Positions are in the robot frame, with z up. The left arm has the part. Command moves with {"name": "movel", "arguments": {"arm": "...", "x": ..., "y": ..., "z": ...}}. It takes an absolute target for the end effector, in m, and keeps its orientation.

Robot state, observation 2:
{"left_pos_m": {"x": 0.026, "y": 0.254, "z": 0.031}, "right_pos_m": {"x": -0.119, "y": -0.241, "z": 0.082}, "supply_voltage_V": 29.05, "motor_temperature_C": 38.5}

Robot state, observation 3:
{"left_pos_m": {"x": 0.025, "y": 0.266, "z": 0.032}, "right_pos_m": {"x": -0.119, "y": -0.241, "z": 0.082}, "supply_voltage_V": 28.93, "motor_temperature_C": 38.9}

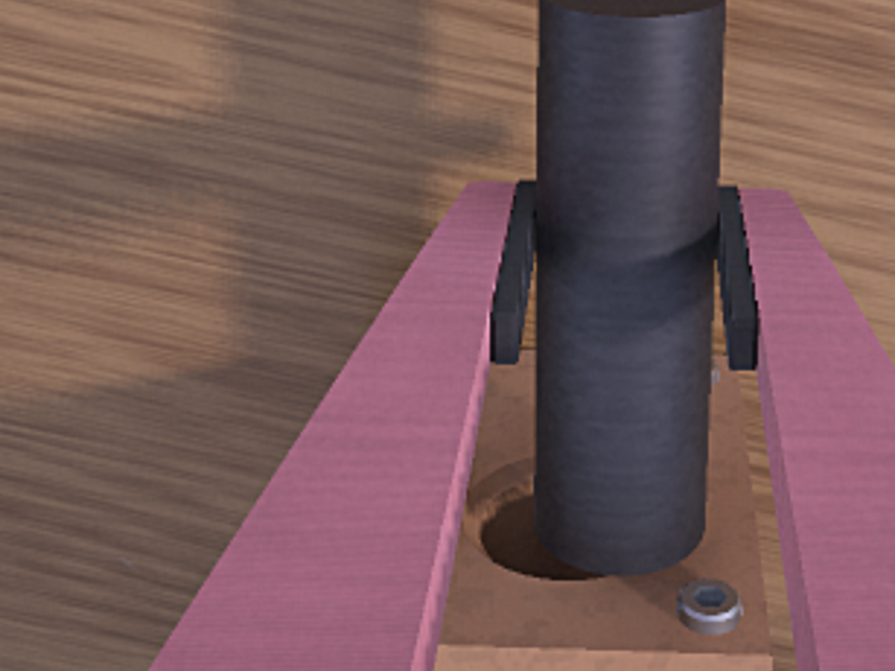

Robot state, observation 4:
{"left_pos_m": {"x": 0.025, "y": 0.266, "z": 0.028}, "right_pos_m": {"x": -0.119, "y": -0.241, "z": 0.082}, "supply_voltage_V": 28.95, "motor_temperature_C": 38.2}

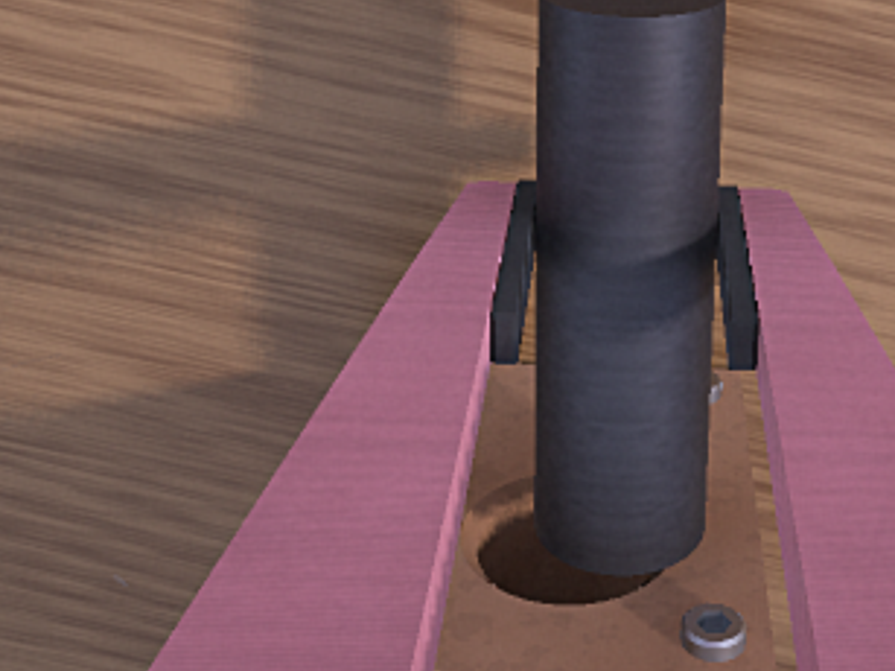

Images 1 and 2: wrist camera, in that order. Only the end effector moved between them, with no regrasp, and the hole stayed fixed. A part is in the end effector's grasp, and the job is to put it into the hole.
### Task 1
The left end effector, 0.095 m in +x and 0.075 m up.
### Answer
{"name": "movel", "arguments": {"arm": "left", "x": 0.120, "y": 0.266, "z": 0.103}}
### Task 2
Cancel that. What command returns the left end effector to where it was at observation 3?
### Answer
{"name": "movel", "arguments": {"arm": "left", "x": 0.025, "y": 0.266, "z": 0.032}}
